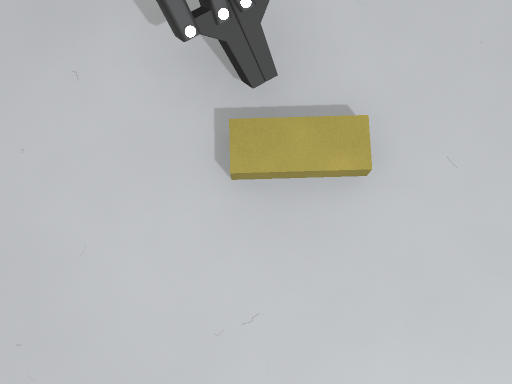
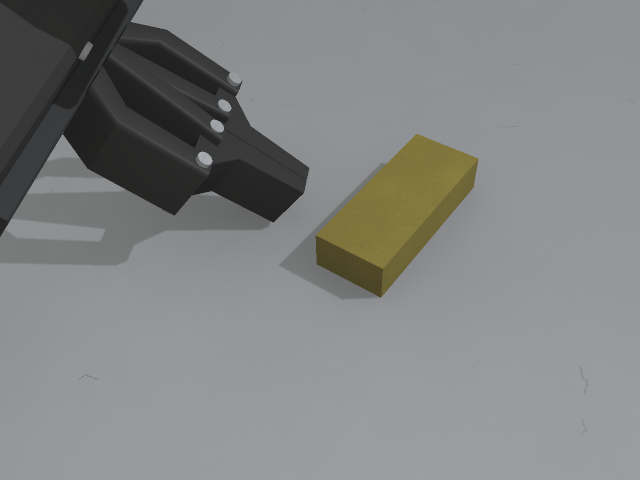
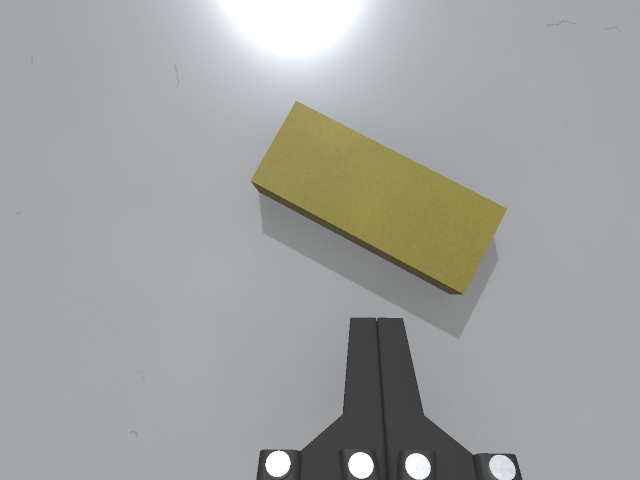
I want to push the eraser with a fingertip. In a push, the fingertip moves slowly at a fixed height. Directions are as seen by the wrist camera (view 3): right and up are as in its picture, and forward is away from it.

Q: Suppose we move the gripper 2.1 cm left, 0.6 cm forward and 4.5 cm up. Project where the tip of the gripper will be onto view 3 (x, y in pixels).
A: (292, 164)

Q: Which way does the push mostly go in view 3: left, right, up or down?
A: up

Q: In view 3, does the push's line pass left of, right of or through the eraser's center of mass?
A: Left of it

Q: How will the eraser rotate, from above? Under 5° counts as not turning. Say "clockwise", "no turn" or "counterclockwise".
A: clockwise

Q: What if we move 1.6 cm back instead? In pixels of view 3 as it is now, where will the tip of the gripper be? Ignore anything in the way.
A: (382, 354)
